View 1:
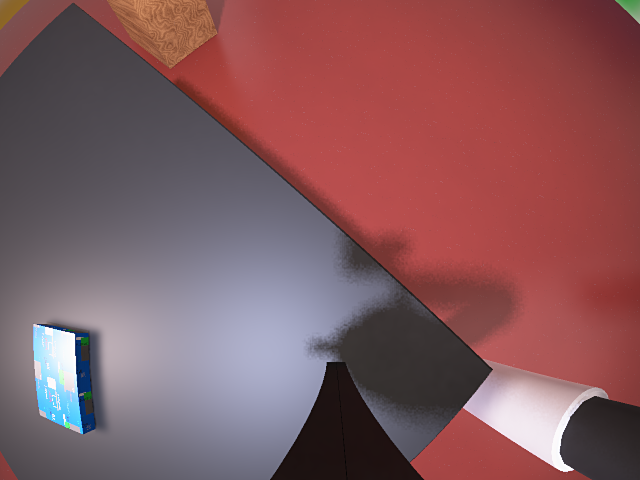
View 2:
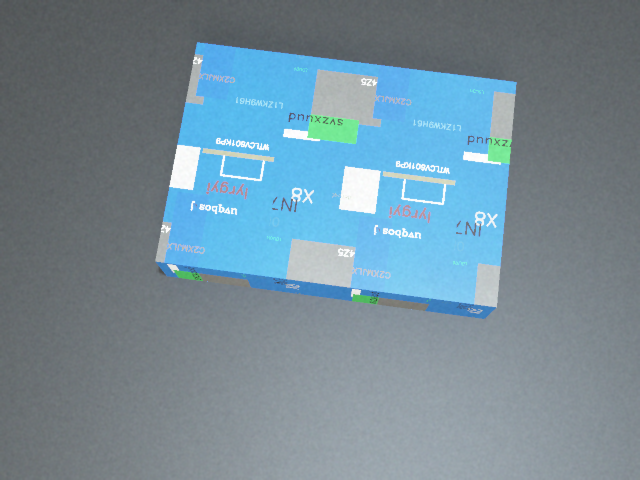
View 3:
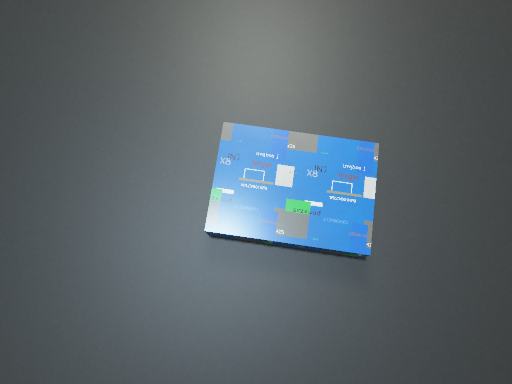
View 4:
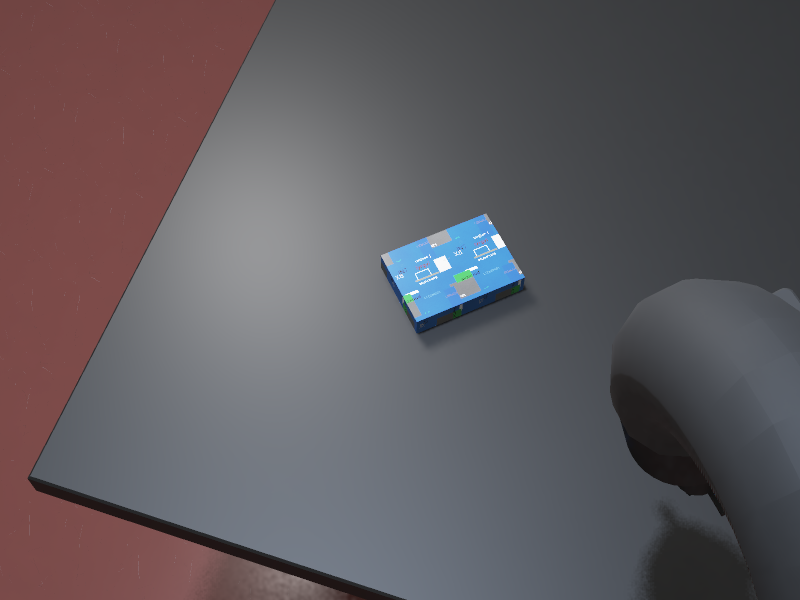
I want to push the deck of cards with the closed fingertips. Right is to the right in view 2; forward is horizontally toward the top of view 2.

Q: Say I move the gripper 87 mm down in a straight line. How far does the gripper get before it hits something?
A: About 75 mm
